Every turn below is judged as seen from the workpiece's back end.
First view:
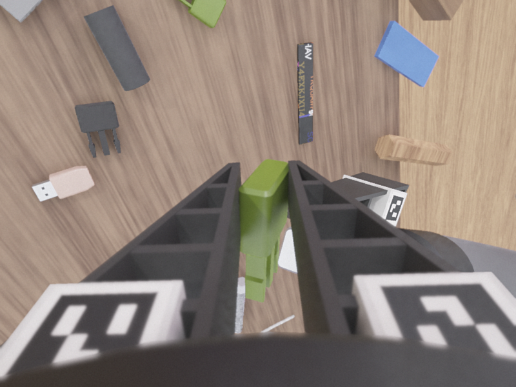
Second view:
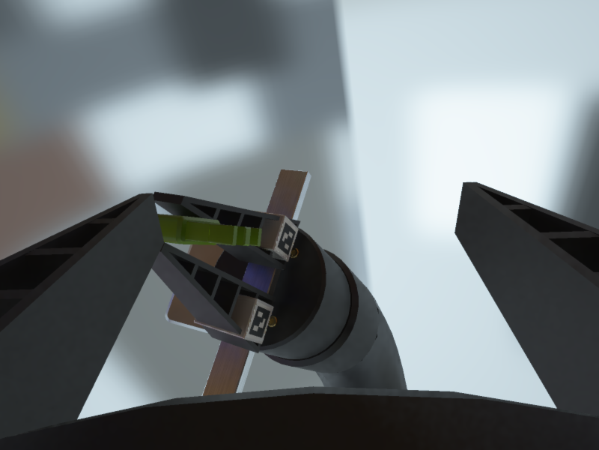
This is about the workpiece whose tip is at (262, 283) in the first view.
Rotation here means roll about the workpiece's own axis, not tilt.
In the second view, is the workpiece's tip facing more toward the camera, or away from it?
toward
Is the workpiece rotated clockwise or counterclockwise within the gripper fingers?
clockwise
